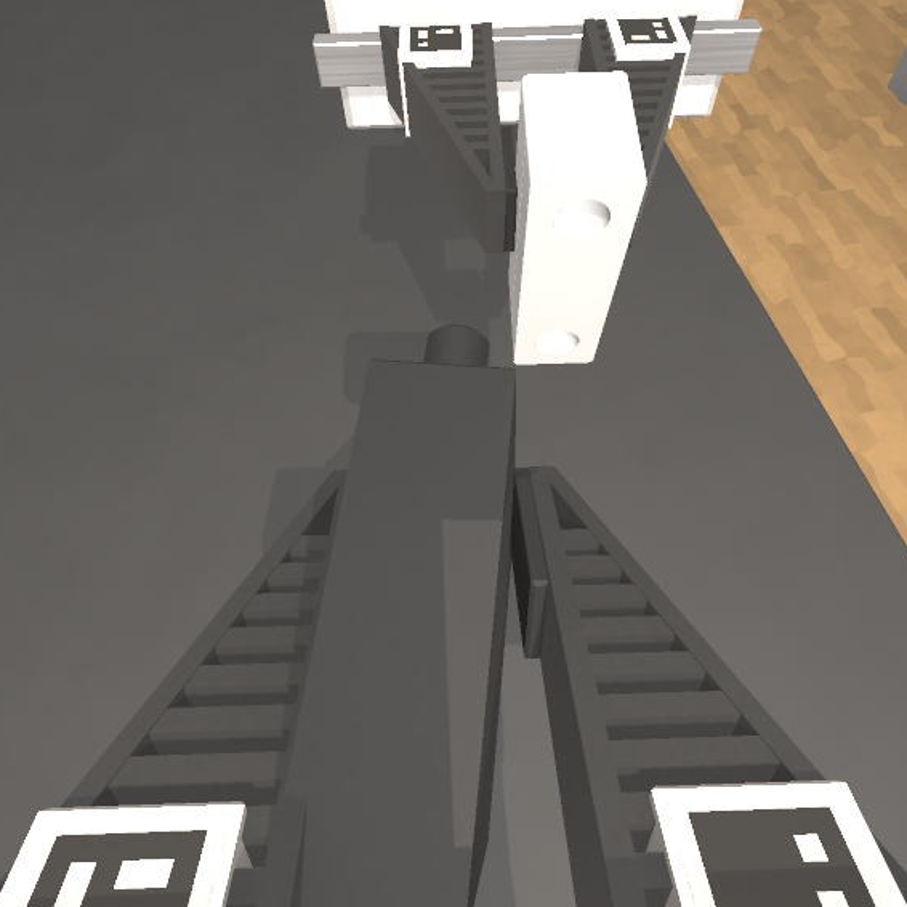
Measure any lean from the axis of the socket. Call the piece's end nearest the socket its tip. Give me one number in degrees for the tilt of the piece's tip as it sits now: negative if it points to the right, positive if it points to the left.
-8°
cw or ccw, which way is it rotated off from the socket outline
ccw
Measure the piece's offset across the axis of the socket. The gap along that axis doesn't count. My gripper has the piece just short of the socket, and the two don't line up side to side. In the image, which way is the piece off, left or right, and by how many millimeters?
Left, 18.4 mm
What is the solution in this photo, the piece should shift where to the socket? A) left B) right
B
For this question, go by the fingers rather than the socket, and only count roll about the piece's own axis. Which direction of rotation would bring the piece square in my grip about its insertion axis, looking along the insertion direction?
Clockwise
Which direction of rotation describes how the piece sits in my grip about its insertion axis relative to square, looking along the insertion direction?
Counterclockwise
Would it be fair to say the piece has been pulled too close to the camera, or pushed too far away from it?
pulled
